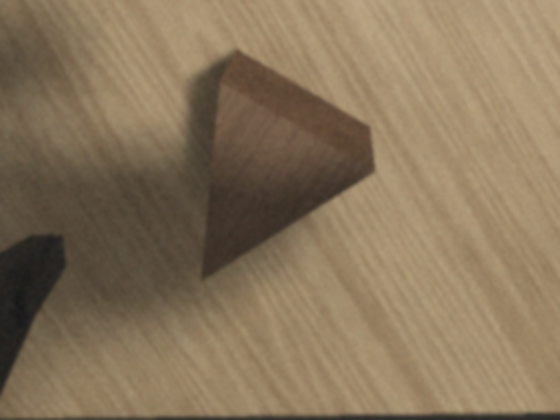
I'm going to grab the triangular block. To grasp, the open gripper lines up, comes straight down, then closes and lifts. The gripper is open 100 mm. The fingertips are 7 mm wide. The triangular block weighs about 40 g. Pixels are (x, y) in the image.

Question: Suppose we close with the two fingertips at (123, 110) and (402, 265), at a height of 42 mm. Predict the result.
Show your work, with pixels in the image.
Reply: Way in: clear.
Between the pads: nothing. They close 5 mm short of it.
Answer: The fingers miss it, and close on air.
